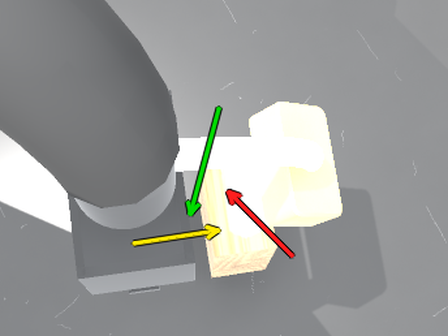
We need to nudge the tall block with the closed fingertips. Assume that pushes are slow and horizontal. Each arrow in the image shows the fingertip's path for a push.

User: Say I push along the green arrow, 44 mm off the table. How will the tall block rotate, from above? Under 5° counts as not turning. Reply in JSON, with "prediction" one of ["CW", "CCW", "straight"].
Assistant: {"prediction": "CCW"}
